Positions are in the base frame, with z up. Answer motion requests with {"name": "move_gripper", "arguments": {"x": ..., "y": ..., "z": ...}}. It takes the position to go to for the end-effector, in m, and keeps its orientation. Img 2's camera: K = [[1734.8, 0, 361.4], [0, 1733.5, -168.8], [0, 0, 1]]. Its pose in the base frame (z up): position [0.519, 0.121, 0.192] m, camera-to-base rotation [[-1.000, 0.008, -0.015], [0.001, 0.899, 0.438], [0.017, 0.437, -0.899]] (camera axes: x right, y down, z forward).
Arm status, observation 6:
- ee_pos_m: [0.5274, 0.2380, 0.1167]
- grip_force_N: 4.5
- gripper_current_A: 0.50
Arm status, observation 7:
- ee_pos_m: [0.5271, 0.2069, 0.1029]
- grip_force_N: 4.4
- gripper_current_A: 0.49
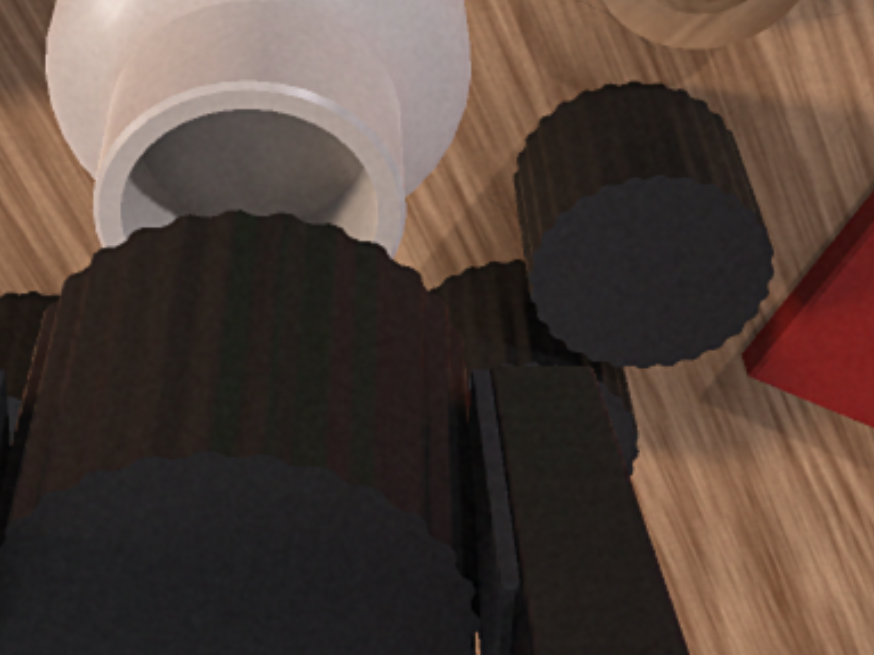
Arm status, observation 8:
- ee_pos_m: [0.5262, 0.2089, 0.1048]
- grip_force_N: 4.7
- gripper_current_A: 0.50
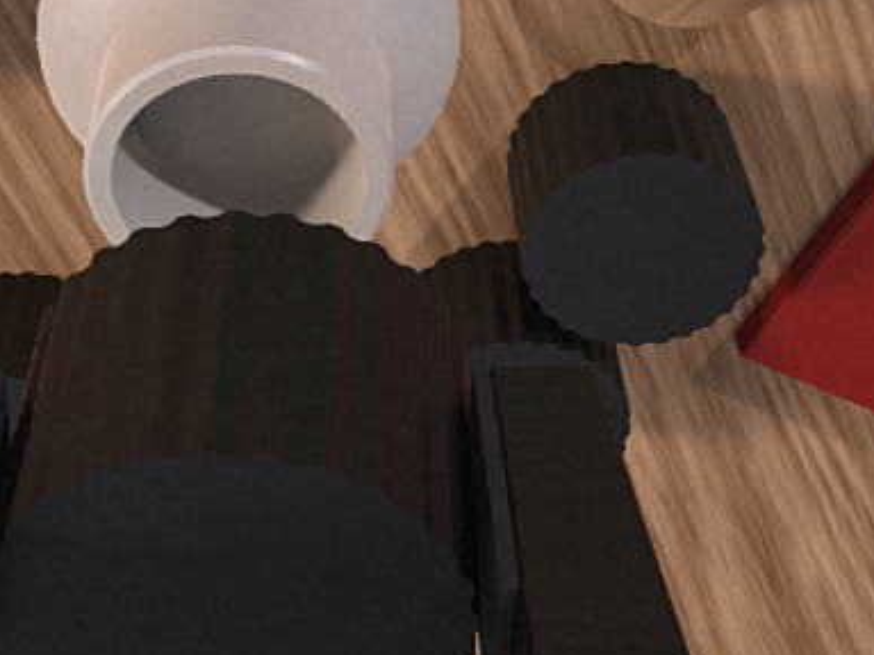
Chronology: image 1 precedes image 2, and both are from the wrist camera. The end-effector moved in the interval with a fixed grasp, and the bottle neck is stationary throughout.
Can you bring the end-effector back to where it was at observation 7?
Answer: {"name": "move_gripper", "arguments": {"x": 0.5271, "y": 0.2069, "z": 0.1029}}
